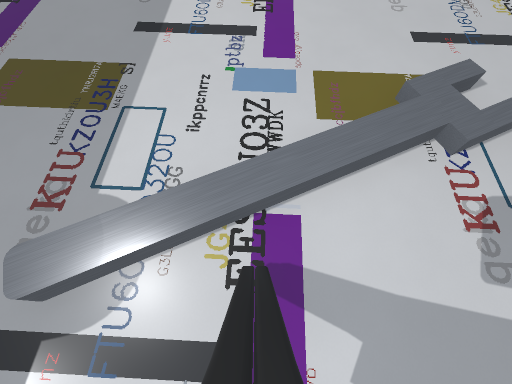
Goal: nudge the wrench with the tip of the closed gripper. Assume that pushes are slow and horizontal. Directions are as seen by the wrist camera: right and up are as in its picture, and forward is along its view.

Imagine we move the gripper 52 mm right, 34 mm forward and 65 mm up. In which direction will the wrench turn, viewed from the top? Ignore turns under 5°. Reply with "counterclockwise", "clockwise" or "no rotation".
no rotation
